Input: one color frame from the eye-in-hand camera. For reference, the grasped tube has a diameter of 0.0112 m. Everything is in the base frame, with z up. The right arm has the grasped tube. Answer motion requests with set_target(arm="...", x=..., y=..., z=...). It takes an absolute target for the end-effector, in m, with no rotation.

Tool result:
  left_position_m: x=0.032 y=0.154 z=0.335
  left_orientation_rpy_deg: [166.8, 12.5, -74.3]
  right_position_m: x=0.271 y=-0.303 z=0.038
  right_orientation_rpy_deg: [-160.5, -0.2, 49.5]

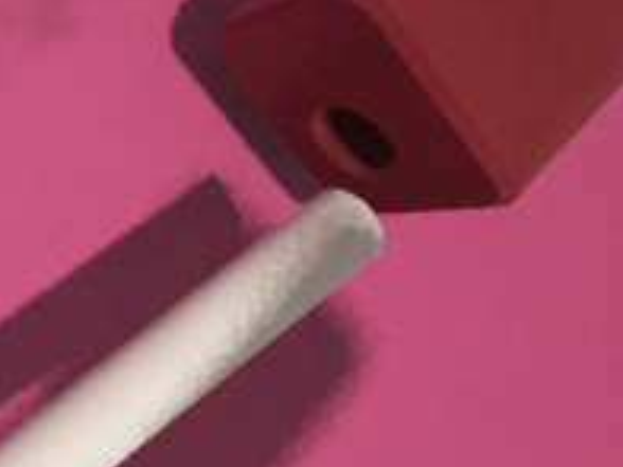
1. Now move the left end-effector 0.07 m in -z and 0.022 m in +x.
set_target(arm="left", x=0.054, y=0.154, z=0.265)
